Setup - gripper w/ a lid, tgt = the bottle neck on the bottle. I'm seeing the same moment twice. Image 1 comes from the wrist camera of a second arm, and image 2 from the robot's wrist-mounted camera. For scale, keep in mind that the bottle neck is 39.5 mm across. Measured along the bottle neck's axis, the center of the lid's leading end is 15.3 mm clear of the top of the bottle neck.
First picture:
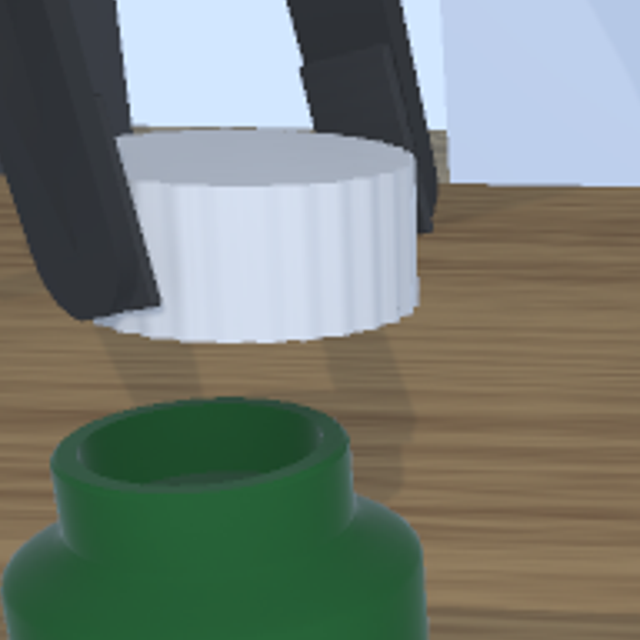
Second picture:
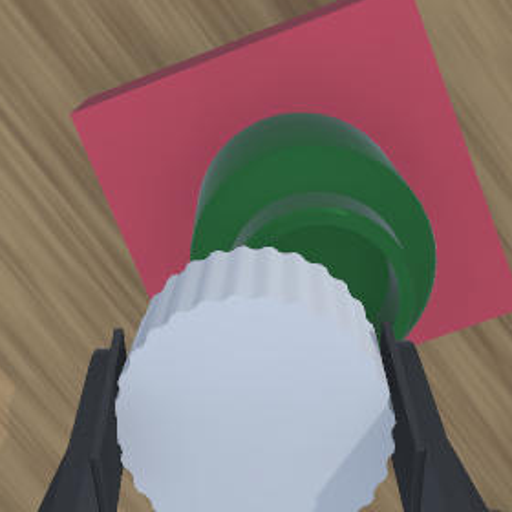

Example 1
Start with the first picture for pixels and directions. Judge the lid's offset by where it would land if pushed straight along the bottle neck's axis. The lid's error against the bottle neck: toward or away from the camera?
Away
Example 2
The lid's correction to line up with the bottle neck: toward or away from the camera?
Toward
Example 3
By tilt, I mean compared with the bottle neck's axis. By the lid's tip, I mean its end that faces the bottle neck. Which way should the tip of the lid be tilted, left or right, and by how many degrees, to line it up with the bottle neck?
Right, 3 degrees
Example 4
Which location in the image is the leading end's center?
(249, 301)
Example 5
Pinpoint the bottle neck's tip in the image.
(200, 442)
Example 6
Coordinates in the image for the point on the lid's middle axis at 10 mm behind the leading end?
(245, 227)
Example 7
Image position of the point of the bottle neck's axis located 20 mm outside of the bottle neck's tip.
(183, 295)
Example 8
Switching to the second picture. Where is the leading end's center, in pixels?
(256, 361)
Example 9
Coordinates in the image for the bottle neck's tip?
(321, 299)
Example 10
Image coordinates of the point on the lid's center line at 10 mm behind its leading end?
(254, 392)
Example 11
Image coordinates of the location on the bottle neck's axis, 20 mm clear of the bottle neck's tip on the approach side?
(334, 350)
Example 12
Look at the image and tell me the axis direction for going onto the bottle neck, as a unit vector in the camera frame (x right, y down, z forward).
[0.02, -0.15, 0.99]
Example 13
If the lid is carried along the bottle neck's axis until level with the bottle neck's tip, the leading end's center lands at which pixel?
(254, 320)
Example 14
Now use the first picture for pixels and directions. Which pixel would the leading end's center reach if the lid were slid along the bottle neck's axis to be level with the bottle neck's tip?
(260, 409)
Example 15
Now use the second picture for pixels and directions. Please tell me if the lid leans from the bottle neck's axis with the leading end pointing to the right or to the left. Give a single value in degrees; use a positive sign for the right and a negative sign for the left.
+4
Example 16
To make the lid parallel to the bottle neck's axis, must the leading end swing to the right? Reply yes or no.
No
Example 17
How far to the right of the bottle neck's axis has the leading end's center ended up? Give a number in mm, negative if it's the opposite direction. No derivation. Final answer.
-14.5
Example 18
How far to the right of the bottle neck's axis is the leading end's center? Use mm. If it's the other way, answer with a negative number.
-14.5
